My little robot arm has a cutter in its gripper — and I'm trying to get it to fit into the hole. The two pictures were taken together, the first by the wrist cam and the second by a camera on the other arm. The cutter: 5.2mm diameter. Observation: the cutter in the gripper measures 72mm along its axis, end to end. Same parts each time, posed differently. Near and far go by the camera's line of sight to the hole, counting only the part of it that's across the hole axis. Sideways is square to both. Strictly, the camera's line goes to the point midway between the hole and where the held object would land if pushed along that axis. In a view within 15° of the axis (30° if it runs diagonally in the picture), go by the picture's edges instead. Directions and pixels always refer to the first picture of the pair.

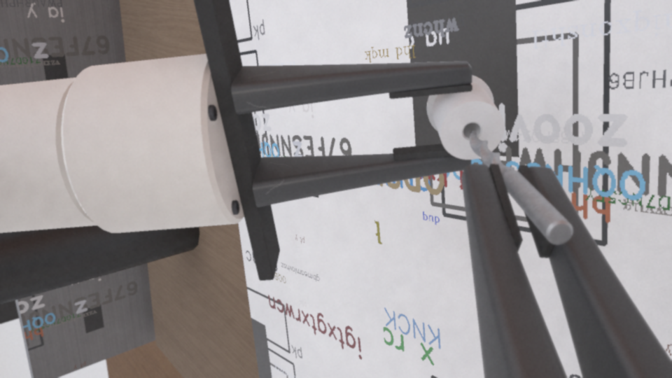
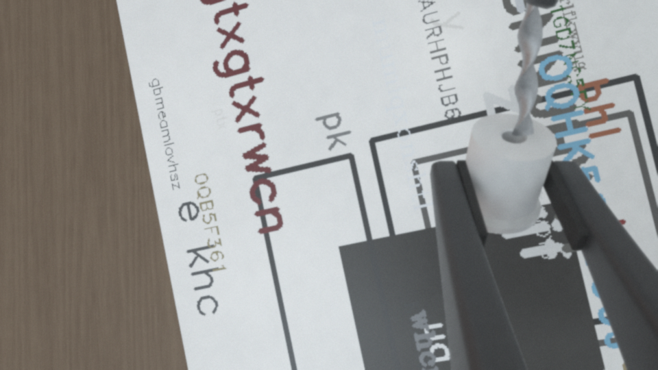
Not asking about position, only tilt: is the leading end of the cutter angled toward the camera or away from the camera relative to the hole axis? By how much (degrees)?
Away, 8 degrees
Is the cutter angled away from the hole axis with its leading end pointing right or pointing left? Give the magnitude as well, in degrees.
Left, 6 degrees
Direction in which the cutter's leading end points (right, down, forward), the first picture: [0.00, -0.34, 0.94]

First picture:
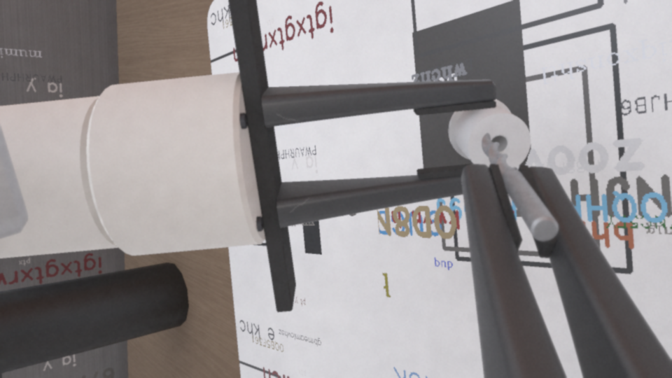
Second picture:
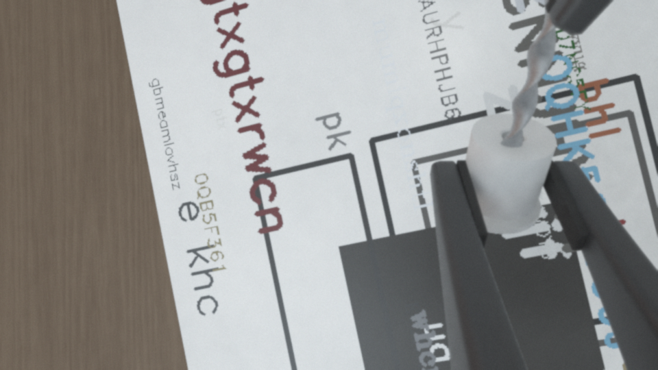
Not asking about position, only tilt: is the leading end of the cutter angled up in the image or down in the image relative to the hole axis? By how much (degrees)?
0 degrees
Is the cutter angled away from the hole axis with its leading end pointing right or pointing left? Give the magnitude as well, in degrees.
Right, 7 degrees
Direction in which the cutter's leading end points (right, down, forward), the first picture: [0.10, -0.32, 0.94]

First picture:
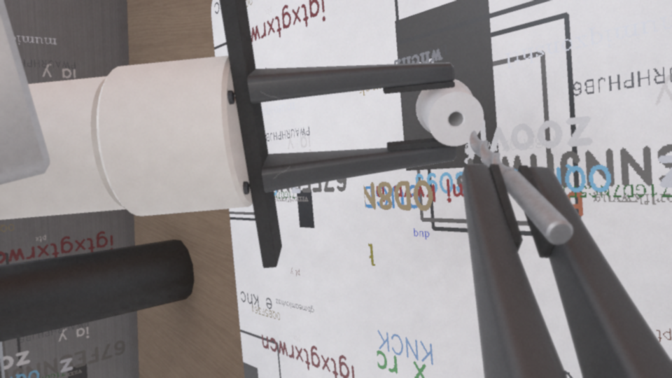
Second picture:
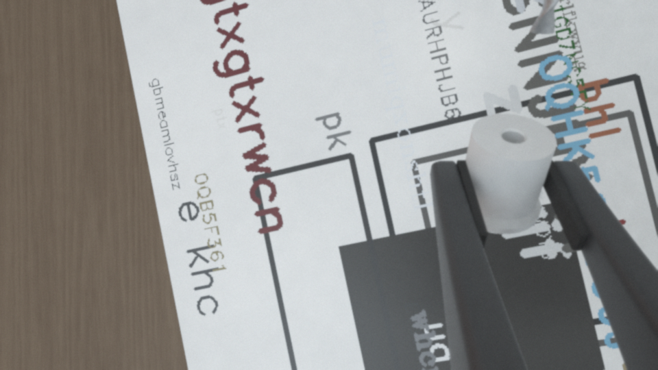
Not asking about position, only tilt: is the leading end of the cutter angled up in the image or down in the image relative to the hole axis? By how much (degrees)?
0 degrees
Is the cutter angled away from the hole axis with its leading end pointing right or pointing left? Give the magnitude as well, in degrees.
0 degrees
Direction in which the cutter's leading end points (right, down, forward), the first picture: [0.00, -0.34, 0.94]

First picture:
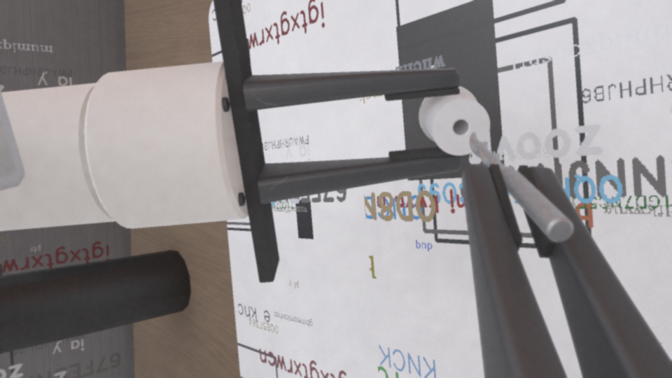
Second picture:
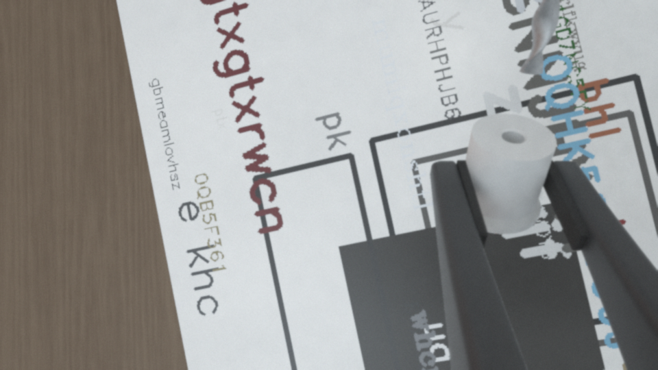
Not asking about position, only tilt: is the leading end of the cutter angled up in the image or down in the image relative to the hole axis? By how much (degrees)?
0 degrees
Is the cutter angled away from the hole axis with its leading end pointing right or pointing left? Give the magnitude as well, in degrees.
0 degrees
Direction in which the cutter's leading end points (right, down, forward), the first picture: [0.00, -0.33, 0.94]

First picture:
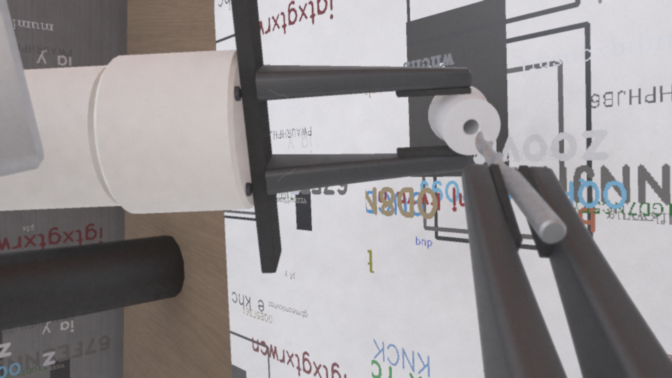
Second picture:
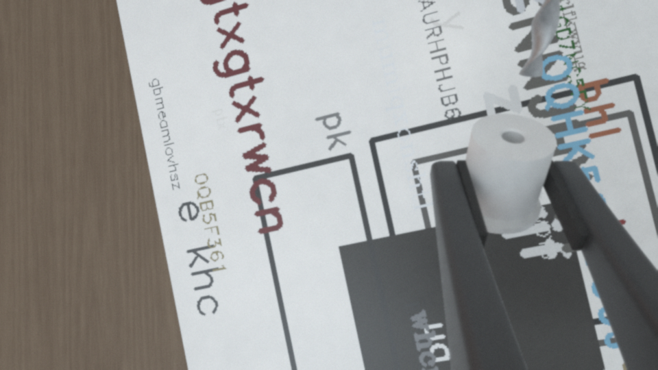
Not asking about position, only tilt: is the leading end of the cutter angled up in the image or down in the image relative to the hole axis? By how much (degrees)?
0 degrees
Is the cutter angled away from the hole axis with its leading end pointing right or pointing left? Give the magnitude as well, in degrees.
Right, 3 degrees
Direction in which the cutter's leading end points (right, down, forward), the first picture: [0.05, -0.34, 0.94]

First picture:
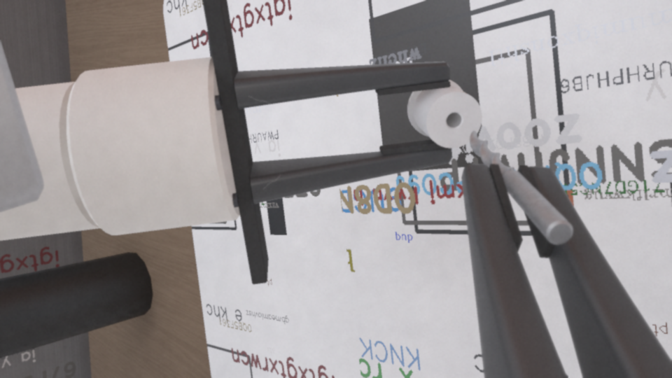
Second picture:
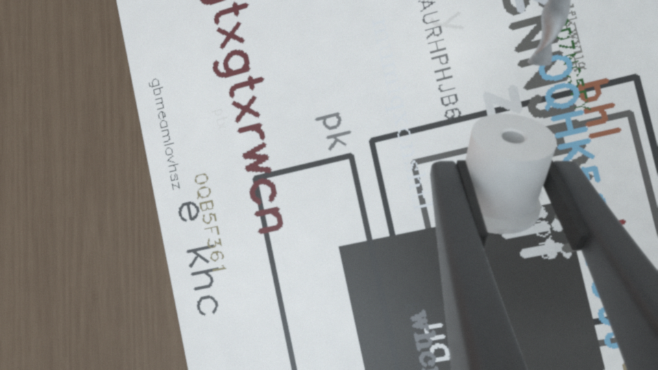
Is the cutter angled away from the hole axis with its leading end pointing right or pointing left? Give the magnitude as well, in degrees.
Right, 6 degrees
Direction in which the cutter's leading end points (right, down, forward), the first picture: [0.00, -0.34, 0.94]
